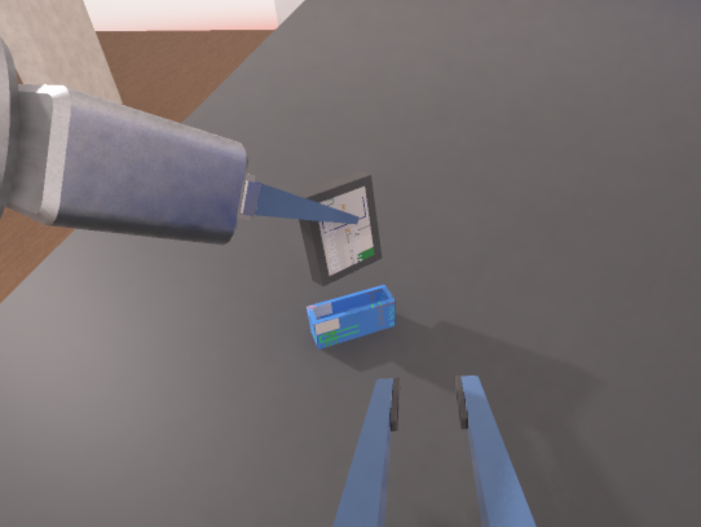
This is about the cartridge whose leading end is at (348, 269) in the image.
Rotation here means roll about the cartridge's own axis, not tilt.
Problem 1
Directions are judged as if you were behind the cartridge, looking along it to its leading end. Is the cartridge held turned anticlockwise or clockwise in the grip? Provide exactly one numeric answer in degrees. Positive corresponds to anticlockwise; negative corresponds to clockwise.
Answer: -10
